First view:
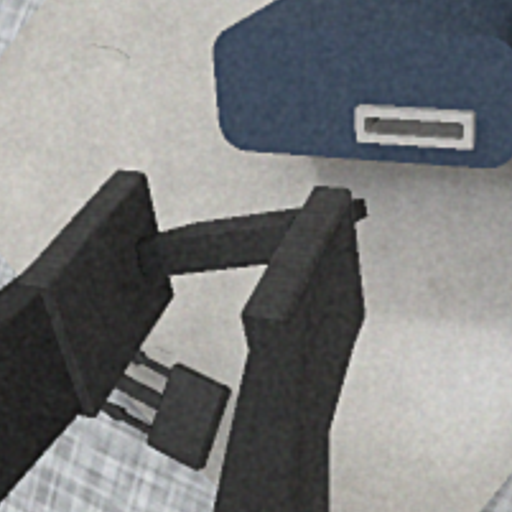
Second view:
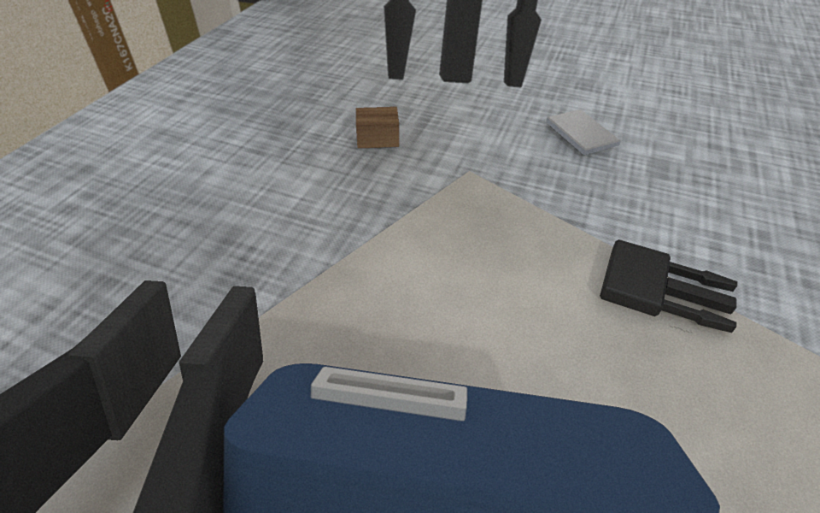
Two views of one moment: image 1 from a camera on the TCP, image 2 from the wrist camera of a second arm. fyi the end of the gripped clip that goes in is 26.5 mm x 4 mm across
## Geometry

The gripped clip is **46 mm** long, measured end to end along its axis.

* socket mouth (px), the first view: (413, 128)
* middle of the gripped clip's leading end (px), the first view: (312, 215)
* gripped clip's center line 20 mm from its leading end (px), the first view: (274, 228)
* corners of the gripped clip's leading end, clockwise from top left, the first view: (259, 212), (364, 197), (368, 217), (263, 231)
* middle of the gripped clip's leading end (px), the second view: (454, 80)
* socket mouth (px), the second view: (390, 386)
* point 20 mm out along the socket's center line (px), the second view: (399, 296)
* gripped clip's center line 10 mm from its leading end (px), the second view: (462, 19)
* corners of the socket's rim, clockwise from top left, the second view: (331, 372), (455, 390), (454, 401), (325, 382)
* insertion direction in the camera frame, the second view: [-0.09, 0.97, 0.22]
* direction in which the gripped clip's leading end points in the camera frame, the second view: [-0.07, 0.85, 0.51]
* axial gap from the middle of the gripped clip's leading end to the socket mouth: 62.2 mm
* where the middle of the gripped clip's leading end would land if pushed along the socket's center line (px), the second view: (420, 397)
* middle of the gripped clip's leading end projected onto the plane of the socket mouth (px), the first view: (388, 115)
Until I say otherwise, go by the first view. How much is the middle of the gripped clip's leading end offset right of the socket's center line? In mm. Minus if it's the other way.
-6.5
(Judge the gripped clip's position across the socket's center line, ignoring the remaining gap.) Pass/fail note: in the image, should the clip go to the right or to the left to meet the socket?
To the right
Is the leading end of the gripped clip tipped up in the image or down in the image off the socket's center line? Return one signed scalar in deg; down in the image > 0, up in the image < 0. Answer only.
18
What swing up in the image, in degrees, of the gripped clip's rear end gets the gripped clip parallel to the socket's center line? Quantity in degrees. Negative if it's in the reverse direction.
-18
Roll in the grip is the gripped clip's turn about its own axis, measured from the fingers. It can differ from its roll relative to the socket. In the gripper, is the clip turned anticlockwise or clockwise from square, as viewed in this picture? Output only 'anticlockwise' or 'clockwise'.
anticlockwise
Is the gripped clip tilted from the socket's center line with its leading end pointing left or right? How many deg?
right, 1°
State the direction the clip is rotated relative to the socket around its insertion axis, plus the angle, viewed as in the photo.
counterclockwise, 13°
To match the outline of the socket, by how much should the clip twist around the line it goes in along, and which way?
Clockwise, 13°.
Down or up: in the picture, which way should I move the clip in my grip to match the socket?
down
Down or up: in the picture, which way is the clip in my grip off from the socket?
up
